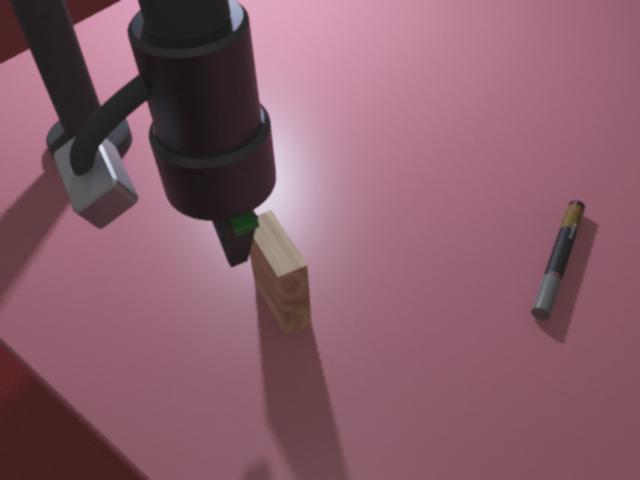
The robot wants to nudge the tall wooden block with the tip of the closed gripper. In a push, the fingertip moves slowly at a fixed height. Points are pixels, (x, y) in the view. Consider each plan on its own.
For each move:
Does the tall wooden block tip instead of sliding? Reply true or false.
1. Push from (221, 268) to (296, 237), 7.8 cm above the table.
true
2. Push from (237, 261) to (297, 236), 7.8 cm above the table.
true
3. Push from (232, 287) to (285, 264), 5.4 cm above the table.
true
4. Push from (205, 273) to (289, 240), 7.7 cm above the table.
true
